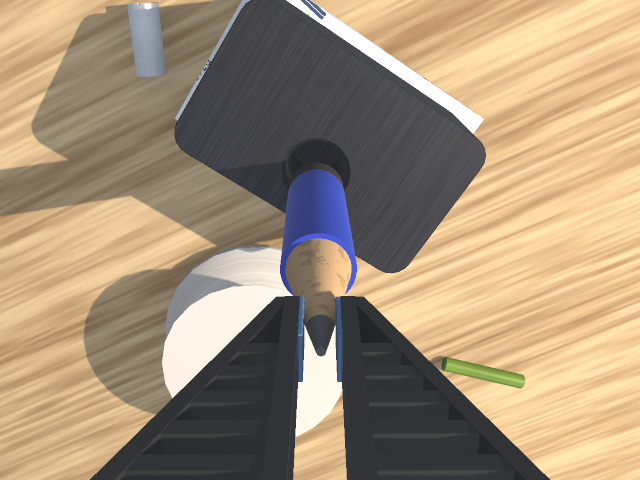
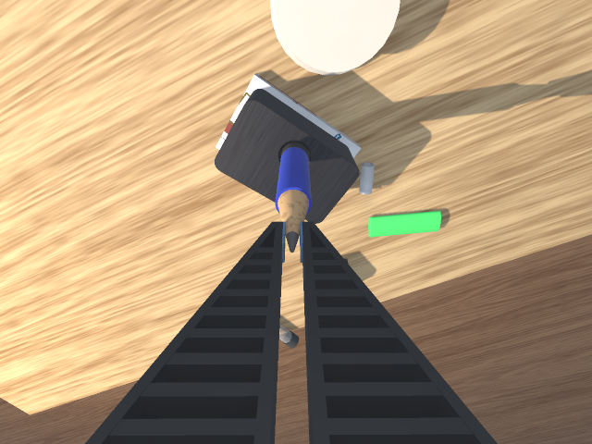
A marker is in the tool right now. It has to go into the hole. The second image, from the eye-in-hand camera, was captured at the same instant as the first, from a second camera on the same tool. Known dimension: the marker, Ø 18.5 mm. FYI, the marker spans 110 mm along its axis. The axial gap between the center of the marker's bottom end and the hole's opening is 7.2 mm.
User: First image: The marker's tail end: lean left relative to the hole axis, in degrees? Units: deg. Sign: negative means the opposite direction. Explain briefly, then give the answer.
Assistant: Leading end at (315, 188)
50 mm back along its center line: (317, 239)
If it were straight, that would be at (314, 241)
The difference has a component of 2.7 px right
At about 3.72 px/mm, that's 2.7 / 3.72 = 0.7 mm
Its tail end leans asin(0.7 / 50) = 1° that way, so its leading end points left
=> -1
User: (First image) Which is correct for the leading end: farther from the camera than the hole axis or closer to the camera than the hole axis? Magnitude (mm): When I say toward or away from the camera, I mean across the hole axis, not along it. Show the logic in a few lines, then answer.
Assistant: The first image: leading end at (315, 188), hole at (316, 172)
The second image: leading end at (294, 154), hole at (294, 156)
Let g be the gap along the axis, d the offset away from the first image's camera, and s the offset to the right in the first image
s ≈ 0.1 mm
In the first image it looks 5.4 mm out along the axis: 0.26 g + 0.96 d = 5.4
In the second image it looks -1.0 mm out along the axis: 0.33 g - 0.94 d - 0.04 s = -1.0
Solving: g = 7.3 mm, d = 3.6 mm
=> 3.6 mm farther
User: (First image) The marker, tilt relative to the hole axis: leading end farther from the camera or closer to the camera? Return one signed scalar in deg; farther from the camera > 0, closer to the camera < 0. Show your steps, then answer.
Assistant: If it were straight, the marker would be seen about 17° from end-on
It's seen about 16° from end-on
Its tail end leans 17 - 16 = 1° closer to the camera, so its leading end points farther from the camera
=> 1
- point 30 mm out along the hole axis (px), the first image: (315, 198)
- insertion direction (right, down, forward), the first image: [0.00, -0.36, 0.93]
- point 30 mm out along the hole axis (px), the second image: (295, 172)
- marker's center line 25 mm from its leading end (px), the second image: (294, 168)
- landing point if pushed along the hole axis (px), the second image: (294, 151)
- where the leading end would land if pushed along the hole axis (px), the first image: (316, 182)
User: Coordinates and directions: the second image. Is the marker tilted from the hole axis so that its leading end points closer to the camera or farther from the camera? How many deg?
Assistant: 1 deg closer
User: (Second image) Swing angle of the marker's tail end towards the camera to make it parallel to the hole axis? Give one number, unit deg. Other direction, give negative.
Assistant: 1
